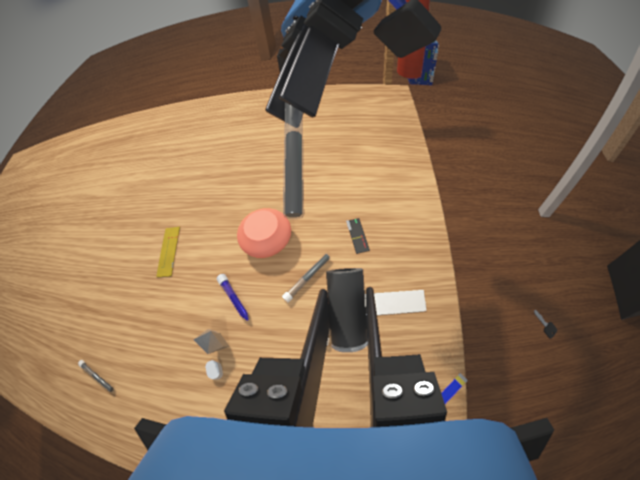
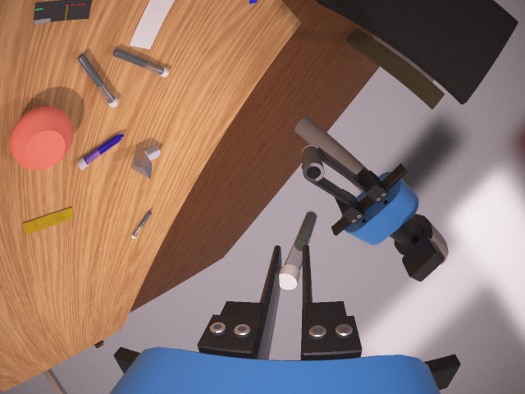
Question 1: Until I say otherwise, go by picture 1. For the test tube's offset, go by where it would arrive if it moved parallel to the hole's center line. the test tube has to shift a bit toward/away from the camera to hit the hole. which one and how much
away, 11.7 mm
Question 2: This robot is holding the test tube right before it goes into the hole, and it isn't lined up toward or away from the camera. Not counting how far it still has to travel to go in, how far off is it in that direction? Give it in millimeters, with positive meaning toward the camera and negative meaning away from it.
+11.7 mm
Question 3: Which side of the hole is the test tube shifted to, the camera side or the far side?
The camera side, 11.7 mm.
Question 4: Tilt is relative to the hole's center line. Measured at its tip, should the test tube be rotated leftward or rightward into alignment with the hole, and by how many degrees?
Rightward, 2°
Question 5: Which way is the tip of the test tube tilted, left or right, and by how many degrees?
Left, 2 degrees
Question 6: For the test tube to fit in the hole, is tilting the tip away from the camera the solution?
Yes
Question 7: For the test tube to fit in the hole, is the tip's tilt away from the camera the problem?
No
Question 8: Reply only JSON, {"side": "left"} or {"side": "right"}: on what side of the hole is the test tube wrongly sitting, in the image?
{"side": "left"}
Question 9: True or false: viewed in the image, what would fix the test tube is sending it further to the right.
True
